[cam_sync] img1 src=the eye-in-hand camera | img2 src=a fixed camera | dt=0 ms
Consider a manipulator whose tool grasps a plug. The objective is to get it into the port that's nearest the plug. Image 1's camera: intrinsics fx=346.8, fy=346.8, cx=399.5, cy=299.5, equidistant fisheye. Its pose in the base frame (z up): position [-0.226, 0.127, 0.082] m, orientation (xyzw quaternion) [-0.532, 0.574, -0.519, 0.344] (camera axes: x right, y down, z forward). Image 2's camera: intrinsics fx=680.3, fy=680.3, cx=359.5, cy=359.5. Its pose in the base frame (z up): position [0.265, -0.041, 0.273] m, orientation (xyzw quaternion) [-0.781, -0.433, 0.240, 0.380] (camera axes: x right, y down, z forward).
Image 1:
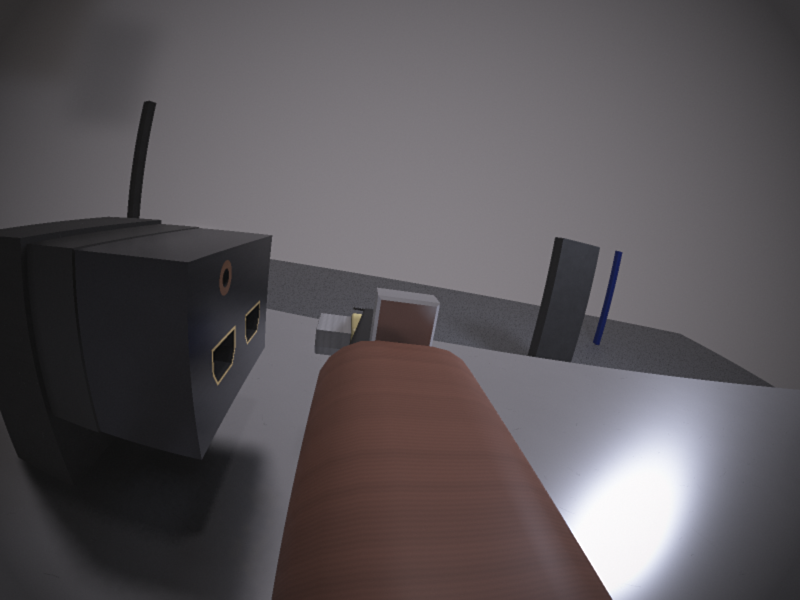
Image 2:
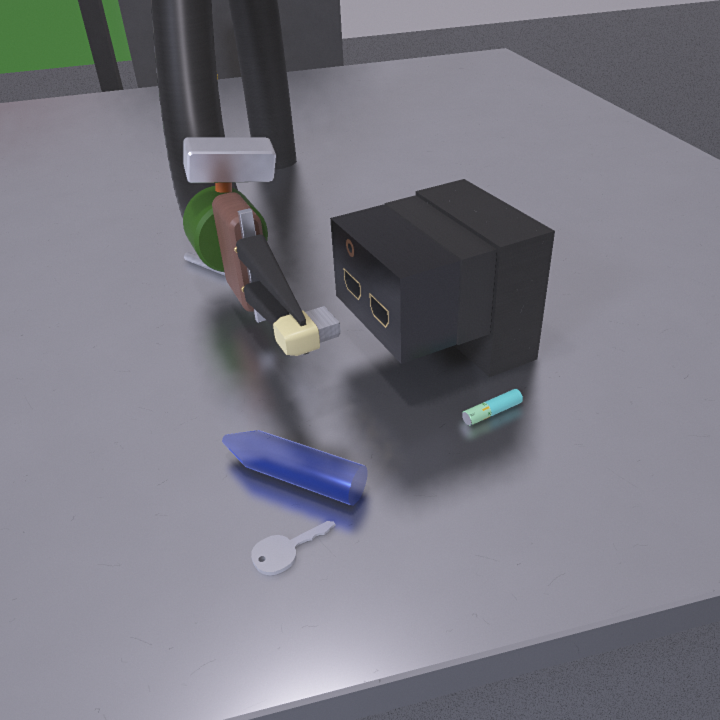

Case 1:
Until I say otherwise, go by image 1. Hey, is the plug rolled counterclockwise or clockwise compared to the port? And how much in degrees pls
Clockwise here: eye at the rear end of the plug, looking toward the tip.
Counterclockwise, 0.6°

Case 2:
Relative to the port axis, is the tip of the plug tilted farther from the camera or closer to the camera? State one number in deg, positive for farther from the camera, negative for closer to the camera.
-0.2

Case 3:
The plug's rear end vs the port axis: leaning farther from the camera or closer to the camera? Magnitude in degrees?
Farther, 0.2°

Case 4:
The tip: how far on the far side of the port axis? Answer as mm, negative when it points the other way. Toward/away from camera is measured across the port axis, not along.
-3.9

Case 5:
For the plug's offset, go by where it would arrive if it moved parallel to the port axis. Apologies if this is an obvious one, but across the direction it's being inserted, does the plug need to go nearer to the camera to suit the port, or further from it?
further
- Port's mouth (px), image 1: (252, 322)
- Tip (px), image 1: (317, 333)
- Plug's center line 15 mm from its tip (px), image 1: (349, 337)
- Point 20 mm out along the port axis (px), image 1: (292, 327)
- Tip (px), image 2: (332, 322)
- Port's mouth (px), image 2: (379, 311)
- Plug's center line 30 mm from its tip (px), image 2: (291, 335)
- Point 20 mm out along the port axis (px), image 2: (352, 320)
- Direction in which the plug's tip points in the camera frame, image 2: [0.89, -0.31, 0.34]
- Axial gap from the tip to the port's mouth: 32.5 mm
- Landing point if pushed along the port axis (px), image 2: (376, 308)
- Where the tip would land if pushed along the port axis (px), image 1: (250, 324)
